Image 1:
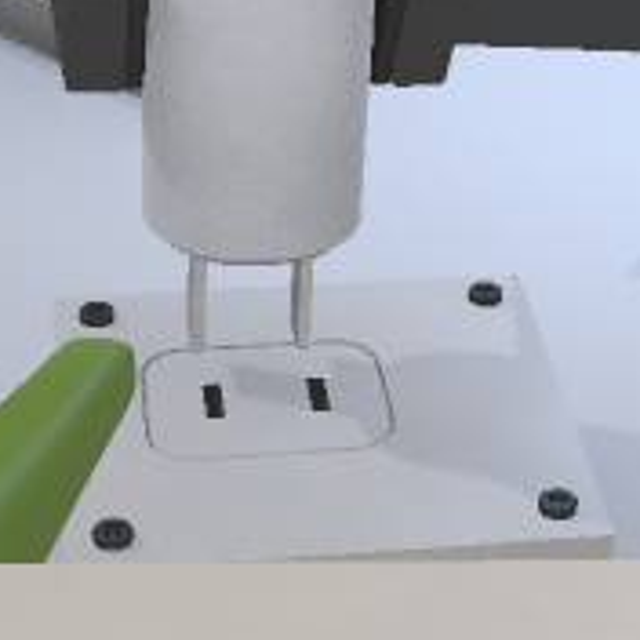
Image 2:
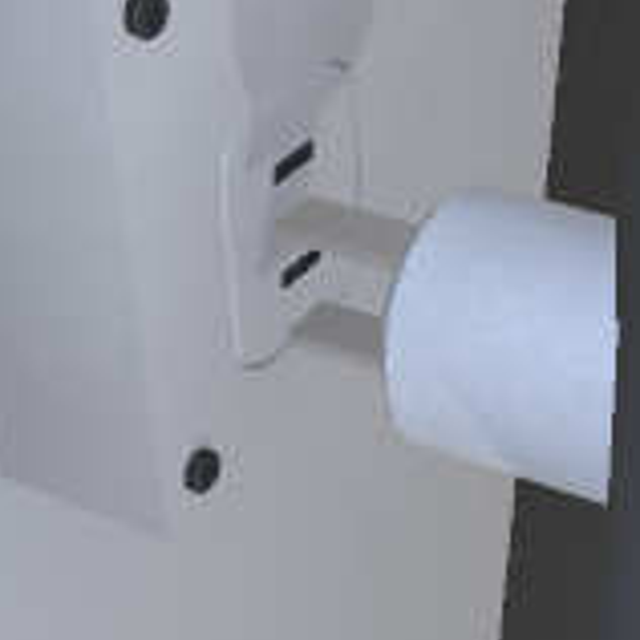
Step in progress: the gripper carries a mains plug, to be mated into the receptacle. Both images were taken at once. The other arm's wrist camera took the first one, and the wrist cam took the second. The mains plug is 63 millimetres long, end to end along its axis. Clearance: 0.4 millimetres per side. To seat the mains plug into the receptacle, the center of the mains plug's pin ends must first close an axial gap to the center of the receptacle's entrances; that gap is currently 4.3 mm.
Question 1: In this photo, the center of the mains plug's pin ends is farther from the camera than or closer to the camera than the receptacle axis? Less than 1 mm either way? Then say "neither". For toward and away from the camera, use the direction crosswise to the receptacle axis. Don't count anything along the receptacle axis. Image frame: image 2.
closer
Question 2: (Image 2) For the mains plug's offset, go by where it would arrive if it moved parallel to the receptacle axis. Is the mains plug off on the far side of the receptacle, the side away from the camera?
No
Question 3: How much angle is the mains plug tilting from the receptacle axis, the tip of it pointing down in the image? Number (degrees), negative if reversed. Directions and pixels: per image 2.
1
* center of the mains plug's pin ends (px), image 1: [247, 339]
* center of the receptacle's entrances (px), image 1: [266, 397]
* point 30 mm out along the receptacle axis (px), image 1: [266, 181]
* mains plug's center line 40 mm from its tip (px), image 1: [257, 40]
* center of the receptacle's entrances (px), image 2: [297, 215]
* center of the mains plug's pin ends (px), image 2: [296, 269]
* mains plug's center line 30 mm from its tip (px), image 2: [562, 346]
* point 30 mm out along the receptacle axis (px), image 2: [555, 292]
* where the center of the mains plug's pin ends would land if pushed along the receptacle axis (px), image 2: [260, 258]
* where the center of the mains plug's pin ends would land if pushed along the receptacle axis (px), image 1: [248, 367]
